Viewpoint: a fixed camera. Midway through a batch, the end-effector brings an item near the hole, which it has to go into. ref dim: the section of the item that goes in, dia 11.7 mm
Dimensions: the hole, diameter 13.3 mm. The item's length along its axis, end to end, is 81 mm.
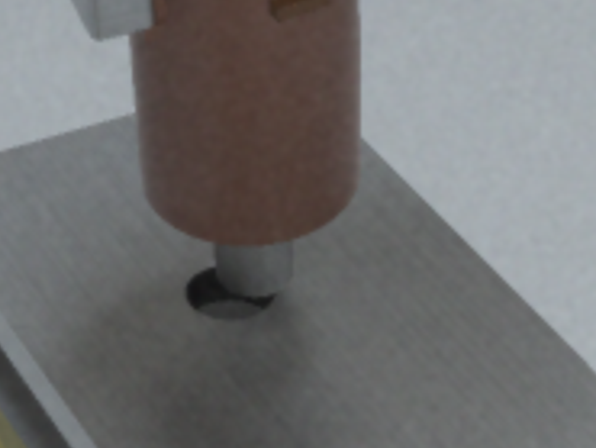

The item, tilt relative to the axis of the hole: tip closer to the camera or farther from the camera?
farther
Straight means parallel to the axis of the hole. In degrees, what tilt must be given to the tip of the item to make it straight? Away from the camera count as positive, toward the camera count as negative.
-7°
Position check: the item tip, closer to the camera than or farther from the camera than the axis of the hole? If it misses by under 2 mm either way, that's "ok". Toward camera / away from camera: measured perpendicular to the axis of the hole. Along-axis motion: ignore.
ok
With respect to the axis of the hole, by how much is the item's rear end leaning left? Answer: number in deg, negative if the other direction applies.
+2
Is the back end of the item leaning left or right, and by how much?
Left, 2°
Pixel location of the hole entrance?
[230, 292]
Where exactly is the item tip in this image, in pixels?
[255, 270]
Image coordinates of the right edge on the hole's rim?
[275, 292]
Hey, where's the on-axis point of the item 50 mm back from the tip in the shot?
[243, 5]
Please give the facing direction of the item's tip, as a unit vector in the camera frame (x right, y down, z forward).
[0.03, 0.78, 0.62]
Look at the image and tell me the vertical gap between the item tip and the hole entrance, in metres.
0.0031 m
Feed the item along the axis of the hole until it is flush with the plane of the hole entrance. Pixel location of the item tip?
[255, 287]
